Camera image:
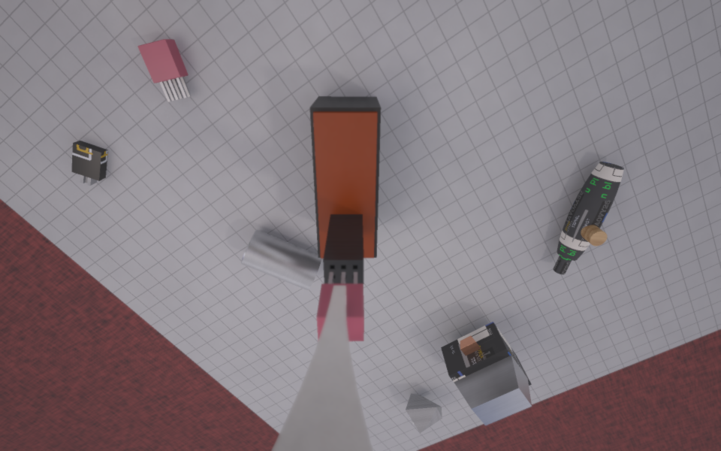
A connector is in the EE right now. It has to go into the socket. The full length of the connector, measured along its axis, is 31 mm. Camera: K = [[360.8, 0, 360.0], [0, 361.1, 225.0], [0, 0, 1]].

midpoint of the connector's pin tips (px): (343, 278)
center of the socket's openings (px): (343, 272)
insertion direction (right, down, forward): [-0.01, -0.44, 0.90]
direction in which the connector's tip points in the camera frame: [-0.01, -0.44, 0.90]
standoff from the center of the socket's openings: 8 mm
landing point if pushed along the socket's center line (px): (344, 267)
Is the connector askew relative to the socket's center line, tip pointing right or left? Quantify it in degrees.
0°
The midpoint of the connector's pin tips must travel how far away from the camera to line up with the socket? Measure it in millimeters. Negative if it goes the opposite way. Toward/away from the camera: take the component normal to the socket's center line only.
+2
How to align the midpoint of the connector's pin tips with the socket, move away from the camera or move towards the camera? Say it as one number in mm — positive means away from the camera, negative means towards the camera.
+2
